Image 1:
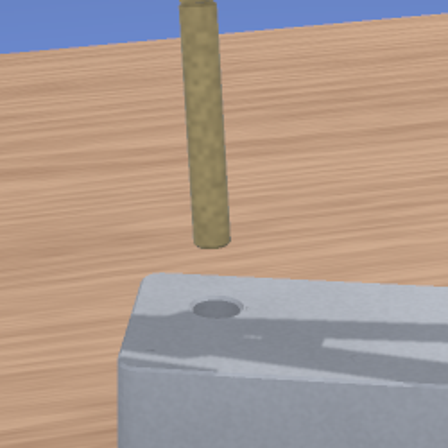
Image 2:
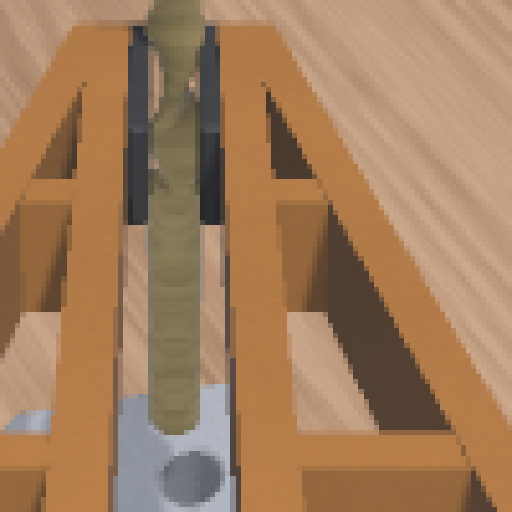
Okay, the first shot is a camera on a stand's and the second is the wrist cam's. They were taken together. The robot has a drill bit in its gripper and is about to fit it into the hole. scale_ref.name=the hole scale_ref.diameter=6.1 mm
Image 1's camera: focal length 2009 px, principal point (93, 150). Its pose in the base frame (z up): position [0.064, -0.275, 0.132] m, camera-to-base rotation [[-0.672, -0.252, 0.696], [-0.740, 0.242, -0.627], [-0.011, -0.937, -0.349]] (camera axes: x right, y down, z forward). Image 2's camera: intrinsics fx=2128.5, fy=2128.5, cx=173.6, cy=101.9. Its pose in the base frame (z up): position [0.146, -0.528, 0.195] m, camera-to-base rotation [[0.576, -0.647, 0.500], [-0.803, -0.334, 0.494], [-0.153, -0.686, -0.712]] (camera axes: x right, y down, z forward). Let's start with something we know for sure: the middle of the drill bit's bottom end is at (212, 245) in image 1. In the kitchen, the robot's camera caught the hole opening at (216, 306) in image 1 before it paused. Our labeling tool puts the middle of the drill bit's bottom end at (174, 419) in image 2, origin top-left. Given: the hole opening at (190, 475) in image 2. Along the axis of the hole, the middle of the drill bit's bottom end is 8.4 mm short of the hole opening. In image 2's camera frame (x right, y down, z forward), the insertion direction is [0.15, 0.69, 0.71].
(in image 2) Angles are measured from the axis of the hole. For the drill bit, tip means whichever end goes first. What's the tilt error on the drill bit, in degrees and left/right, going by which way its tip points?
10° left
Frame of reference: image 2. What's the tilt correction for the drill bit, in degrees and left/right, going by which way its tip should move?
10° right
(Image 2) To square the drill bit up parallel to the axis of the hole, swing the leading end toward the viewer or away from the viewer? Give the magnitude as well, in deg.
away, 3 degrees
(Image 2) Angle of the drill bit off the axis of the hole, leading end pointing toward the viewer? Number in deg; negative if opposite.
3
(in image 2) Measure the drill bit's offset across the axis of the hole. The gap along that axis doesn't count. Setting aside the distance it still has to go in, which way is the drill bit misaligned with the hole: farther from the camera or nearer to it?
Farther
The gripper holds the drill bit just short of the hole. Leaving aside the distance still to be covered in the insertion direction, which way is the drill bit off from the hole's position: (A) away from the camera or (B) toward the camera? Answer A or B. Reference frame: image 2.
A
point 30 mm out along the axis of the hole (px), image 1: (219, 80)
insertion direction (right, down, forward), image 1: [0.01, 0.94, 0.35]
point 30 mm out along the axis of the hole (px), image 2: (138, 278)
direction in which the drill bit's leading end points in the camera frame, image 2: [0.00, 0.76, 0.65]
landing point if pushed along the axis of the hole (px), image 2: (187, 470)
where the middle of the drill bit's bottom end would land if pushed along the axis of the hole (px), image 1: (211, 307)
